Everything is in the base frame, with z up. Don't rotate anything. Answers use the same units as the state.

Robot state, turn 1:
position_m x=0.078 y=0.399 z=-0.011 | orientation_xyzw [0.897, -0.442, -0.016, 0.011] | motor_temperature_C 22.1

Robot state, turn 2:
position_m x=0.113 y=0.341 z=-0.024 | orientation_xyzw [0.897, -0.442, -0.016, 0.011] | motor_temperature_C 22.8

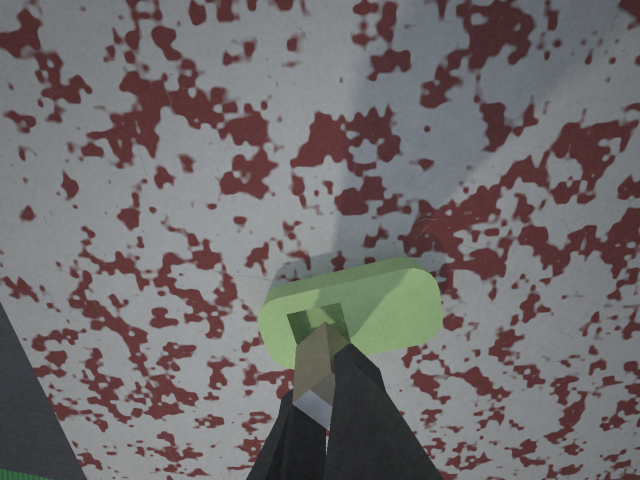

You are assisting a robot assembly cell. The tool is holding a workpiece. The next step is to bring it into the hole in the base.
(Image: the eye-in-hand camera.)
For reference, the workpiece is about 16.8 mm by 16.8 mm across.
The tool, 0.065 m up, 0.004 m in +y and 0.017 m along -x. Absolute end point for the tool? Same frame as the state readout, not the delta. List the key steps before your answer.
Now at x=0.113 y=0.341 z=-0.024
Move by x=-0.017 y=0.004 z=0.065
x: 0.113 - 0.017 = 0.096
y: 0.341 + 0.004 = 0.345
z: -0.024 + 0.065 = 0.041
So: x=0.096 y=0.345 z=0.041
